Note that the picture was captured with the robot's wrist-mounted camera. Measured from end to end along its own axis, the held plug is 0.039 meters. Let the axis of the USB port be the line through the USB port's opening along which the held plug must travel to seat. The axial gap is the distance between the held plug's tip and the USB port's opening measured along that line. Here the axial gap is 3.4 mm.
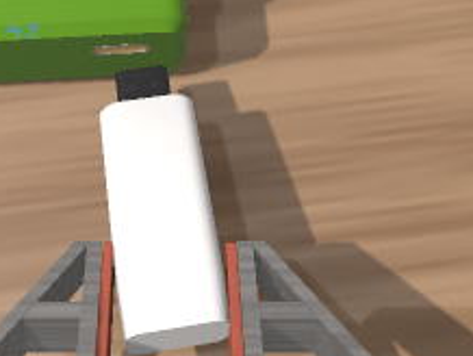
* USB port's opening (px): (121, 49)
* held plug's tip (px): (140, 71)
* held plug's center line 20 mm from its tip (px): (157, 193)
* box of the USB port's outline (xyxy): [94, 45, 148, 53]
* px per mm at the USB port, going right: 6.3
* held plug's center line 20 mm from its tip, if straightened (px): (146, 205)
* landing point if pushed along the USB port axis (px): (140, 50)
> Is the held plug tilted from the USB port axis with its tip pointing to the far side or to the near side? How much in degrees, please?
12.7° to the far side
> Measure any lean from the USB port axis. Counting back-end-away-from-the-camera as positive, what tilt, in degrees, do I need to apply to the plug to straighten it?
12.7 degrees
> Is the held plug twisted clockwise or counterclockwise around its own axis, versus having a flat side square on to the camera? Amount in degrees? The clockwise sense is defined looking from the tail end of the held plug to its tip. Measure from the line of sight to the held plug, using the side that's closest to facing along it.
1.7° clockwise
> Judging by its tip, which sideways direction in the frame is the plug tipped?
Left
